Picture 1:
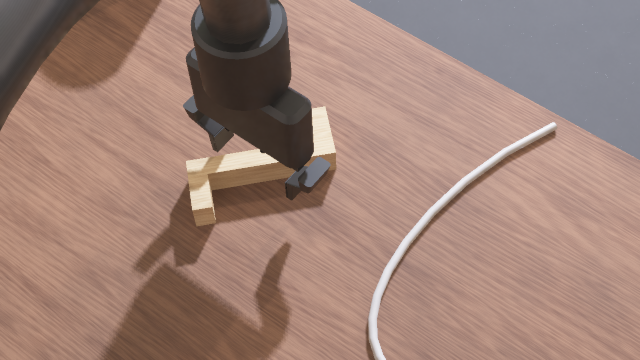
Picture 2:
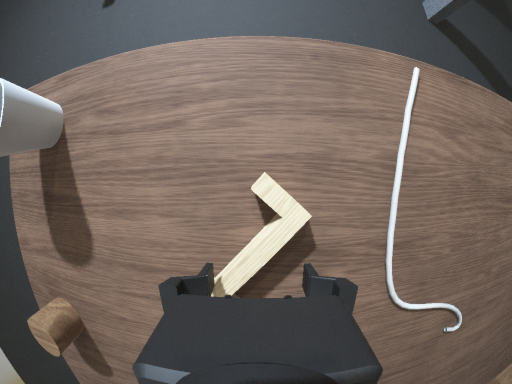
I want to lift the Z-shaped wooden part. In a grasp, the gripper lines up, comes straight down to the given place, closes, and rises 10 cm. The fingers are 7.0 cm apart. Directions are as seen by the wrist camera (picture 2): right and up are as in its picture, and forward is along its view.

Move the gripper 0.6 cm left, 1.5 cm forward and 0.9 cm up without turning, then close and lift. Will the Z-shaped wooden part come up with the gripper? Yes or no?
Yes

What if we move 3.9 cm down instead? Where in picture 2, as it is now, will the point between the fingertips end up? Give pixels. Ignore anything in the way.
[258, 317]

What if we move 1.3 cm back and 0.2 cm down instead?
[258, 285]

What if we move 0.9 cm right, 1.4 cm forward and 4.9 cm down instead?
[268, 318]

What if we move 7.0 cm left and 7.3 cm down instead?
[181, 343]

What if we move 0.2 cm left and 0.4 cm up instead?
[255, 270]
